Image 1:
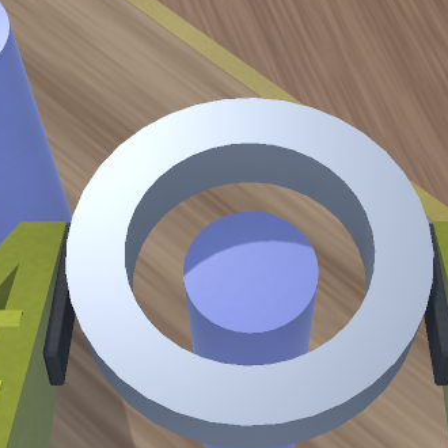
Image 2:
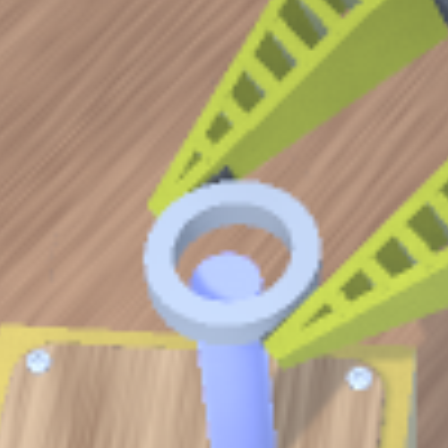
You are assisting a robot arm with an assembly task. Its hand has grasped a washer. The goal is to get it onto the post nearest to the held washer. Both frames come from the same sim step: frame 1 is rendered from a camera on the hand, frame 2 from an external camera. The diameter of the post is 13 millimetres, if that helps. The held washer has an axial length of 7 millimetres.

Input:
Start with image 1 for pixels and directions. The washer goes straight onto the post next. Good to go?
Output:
Yes. It's lined up and straight, so slide it straight on.
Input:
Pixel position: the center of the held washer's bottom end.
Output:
(249, 282)
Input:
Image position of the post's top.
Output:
(250, 270)
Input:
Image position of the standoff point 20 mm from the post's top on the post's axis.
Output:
(251, 157)
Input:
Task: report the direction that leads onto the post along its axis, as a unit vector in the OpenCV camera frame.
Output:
[0.00, 0.46, 0.89]
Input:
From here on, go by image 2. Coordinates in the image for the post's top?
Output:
(225, 282)
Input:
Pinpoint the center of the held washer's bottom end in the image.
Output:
(234, 273)
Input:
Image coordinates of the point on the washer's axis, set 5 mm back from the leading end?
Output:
(233, 257)
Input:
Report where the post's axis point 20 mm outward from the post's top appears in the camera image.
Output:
(219, 219)
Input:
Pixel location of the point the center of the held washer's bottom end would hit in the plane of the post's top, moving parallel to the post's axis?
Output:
(235, 277)
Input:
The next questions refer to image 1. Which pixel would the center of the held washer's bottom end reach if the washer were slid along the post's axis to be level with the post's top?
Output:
(249, 289)
